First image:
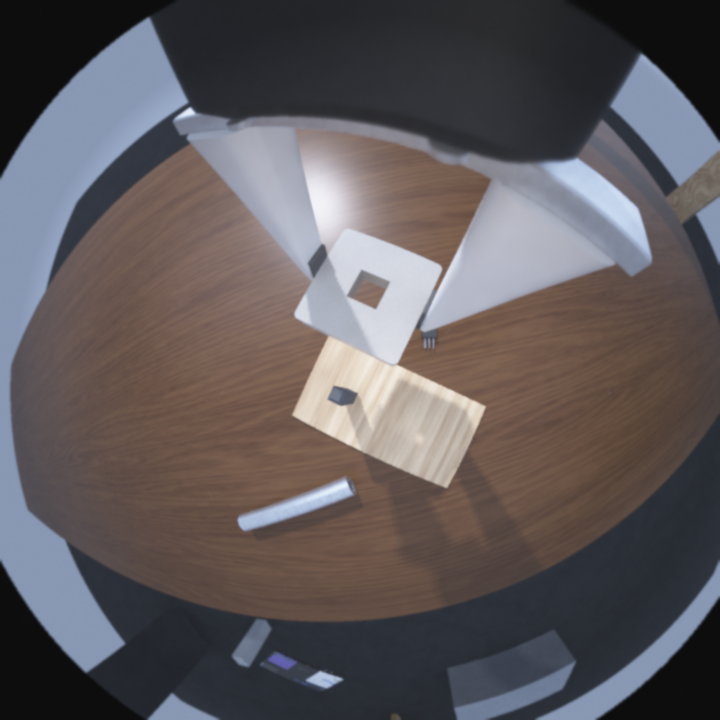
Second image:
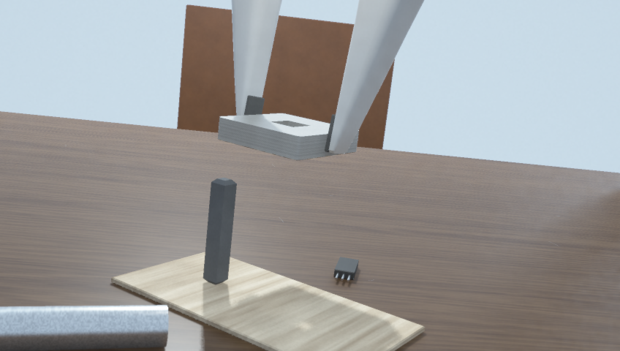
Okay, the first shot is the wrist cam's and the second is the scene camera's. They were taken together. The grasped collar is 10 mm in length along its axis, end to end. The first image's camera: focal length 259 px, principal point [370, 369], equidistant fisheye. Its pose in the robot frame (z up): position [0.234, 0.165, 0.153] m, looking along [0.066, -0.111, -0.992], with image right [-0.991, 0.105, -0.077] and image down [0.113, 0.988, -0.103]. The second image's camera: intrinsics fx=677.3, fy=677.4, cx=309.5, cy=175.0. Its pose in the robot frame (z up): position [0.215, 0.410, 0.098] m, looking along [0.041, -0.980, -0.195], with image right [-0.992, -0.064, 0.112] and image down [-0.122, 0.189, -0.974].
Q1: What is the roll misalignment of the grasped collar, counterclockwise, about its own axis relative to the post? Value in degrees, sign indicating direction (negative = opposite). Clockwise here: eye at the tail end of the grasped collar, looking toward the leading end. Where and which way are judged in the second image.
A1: -2
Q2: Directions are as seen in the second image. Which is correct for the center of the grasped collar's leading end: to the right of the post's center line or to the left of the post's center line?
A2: Right
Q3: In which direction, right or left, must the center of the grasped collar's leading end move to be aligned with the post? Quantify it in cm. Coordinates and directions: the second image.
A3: Left, 2.4 cm
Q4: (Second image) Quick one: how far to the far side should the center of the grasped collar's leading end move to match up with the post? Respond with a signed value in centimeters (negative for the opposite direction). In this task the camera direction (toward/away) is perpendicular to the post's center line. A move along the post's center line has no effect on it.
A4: -3.6
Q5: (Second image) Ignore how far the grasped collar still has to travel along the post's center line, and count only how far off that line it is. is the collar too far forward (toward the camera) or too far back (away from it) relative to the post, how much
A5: too far back, 36 mm
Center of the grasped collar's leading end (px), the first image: [370, 297]
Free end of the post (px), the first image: [336, 395]
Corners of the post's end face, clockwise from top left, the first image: [334, 389], [342, 393], [338, 401], [330, 397]
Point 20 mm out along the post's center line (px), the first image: [324, 395]
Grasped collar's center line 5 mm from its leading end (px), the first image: [369, 293]
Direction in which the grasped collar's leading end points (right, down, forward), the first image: [0.07, 0.08, 0.99]
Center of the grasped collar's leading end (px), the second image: [287, 145]
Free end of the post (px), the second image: [224, 179]
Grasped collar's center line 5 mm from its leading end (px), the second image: [289, 134]
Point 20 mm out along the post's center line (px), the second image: [229, 126]
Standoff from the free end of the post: 0.9 cm
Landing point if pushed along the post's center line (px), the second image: [285, 167]
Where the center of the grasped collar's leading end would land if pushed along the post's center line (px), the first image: [371, 305]
